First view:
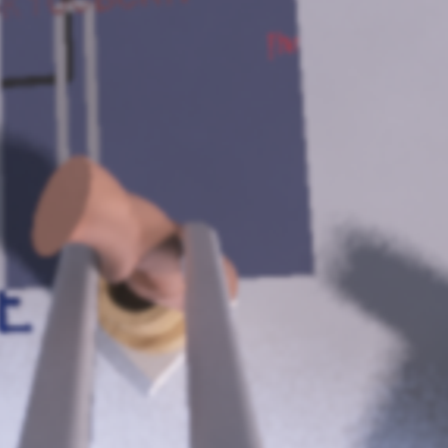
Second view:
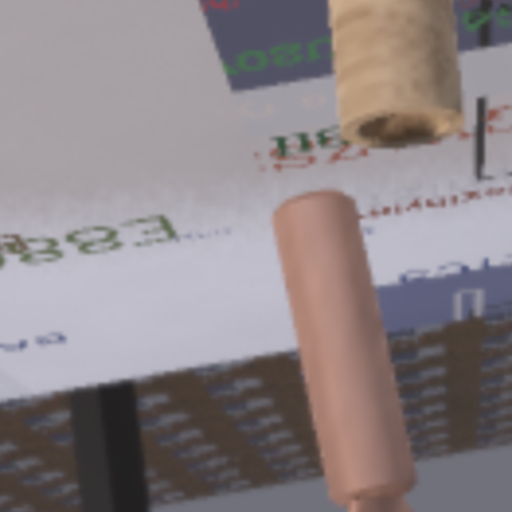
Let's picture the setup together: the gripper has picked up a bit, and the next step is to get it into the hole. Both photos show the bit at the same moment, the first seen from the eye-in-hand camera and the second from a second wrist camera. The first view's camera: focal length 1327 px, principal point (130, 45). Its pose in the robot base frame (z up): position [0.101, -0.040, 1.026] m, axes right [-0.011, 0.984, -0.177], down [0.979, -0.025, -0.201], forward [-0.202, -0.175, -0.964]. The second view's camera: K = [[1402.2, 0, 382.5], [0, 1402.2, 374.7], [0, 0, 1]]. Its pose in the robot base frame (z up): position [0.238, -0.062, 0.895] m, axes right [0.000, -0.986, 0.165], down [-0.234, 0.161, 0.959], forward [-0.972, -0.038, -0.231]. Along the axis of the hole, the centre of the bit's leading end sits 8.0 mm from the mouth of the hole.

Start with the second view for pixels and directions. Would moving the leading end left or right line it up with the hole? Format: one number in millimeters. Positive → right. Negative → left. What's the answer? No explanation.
+10.6
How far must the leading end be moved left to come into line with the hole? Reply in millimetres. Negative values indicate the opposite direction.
-10.6
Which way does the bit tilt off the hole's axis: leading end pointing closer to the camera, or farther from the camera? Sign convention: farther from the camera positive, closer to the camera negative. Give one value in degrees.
+1
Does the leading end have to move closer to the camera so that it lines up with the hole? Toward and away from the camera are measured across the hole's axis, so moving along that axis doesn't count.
no
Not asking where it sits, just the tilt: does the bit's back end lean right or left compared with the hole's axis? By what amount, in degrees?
right, 7 degrees
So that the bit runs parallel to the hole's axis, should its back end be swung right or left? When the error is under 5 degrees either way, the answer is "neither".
left
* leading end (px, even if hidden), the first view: (205, 285)
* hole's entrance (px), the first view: (134, 277)
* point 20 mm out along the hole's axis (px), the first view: (120, 259)
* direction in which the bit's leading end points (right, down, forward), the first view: [0.22, 0.26, 0.94]
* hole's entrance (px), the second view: (402, 128)
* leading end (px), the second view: (311, 202)
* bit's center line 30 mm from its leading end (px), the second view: (370, 473)
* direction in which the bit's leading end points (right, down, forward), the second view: [-0.21, -0.96, 0.16]
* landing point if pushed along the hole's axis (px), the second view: (305, 130)
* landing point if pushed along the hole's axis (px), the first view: (208, 291)
